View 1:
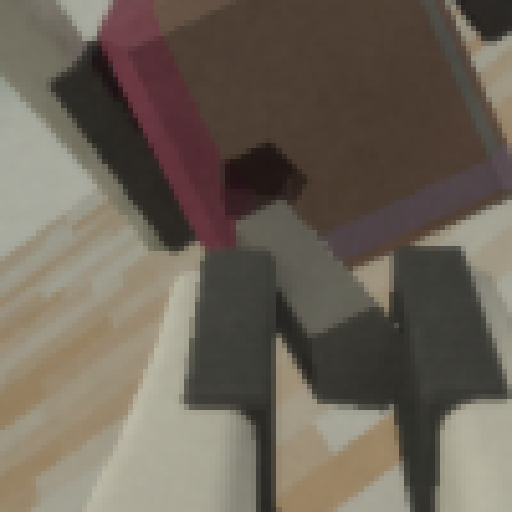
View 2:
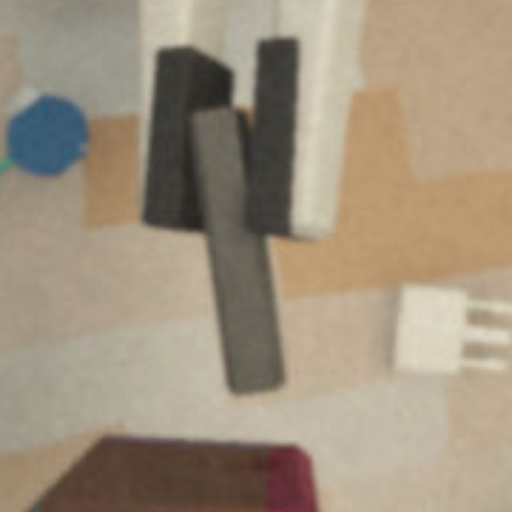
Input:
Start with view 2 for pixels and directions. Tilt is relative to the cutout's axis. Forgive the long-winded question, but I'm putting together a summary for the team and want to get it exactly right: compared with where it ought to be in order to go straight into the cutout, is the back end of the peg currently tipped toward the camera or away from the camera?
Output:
Toward
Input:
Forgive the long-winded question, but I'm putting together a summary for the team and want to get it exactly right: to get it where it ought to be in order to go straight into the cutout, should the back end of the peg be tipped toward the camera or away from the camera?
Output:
Away
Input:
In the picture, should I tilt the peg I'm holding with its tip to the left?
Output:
Yes
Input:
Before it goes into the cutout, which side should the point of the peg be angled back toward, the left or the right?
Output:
It should be angled back toward the left.
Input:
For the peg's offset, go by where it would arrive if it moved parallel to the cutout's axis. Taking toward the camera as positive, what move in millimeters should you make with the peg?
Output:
2.4 mm
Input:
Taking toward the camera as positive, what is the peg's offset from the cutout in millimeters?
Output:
-2.4 mm
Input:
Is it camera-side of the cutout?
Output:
No.
